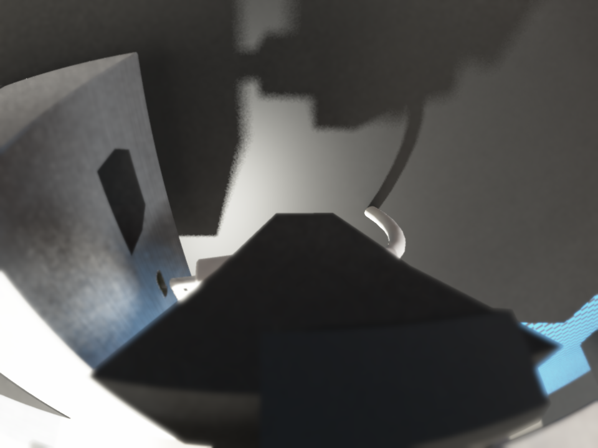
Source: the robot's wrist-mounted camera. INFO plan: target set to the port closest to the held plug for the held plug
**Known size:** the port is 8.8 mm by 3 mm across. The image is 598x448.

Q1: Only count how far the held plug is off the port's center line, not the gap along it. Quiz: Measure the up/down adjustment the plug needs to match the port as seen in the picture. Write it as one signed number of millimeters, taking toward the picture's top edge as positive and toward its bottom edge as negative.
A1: +2 mm
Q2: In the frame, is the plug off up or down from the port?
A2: down
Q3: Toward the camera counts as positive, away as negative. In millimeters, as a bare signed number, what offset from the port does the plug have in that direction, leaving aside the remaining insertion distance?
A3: 6
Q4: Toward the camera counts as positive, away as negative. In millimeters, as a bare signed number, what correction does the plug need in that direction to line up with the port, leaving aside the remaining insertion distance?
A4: -6
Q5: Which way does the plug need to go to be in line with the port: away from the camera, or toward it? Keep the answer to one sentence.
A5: It needs to go away from the camera.
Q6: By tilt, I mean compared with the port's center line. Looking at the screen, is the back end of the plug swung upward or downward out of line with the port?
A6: upward
